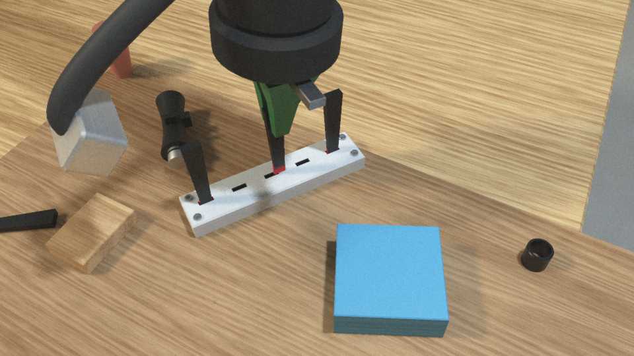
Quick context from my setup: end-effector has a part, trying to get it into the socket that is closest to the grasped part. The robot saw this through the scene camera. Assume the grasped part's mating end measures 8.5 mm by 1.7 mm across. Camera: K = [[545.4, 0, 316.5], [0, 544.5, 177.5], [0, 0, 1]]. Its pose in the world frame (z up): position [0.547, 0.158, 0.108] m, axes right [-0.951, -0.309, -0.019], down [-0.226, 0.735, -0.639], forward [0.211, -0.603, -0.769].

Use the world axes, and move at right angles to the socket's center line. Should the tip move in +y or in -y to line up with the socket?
+y
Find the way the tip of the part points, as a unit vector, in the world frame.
[0.00, 0.00, -1.00]
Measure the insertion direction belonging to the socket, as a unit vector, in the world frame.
[0.00, 0.00, -1.00]
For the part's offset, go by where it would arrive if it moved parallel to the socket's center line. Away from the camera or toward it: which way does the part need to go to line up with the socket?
toward
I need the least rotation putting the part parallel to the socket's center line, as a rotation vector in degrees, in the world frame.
[0, 0, 0]
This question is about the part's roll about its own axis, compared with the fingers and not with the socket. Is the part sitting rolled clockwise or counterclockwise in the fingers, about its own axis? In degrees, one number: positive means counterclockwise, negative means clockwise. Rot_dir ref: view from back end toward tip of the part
0
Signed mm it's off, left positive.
-5.7 mm
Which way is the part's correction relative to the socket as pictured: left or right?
Left
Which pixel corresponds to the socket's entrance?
(271, 174)
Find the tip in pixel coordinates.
(279, 171)
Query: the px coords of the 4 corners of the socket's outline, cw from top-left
(264, 175), (276, 170), (278, 173), (266, 178)
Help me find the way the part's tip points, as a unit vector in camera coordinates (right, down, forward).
[0.02, 0.64, 0.77]
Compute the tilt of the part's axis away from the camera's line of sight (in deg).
41 degrees
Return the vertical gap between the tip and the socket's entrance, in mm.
0.1 mm
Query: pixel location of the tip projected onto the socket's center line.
(271, 174)
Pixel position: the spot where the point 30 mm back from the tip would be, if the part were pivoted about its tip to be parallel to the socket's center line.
(276, 141)
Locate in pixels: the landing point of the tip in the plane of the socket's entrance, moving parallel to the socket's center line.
(279, 171)
